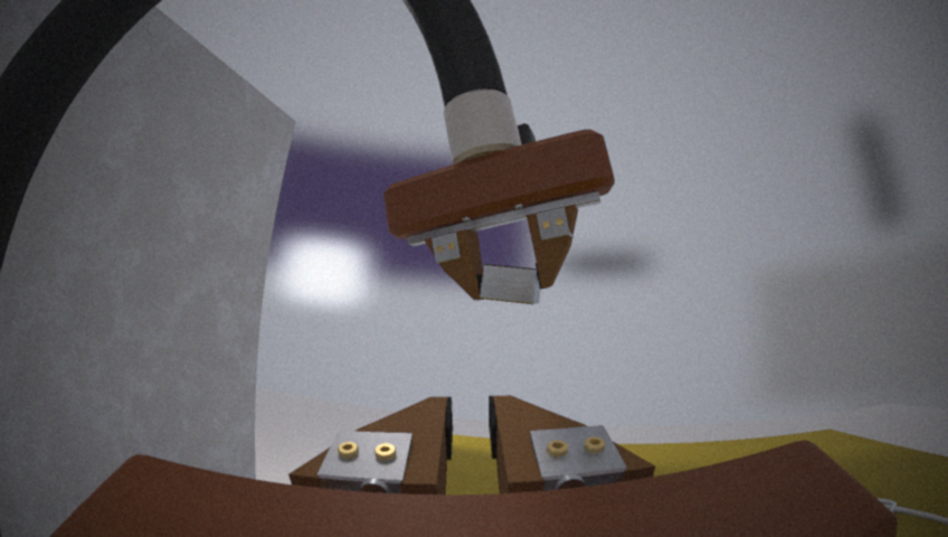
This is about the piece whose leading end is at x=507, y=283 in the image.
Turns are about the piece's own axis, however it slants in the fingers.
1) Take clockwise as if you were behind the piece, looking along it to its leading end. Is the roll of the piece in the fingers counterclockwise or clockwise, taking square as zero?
Counterclockwise
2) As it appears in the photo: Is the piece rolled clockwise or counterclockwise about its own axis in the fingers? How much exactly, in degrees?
Clockwise, 16°
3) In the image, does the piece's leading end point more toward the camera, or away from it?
Toward
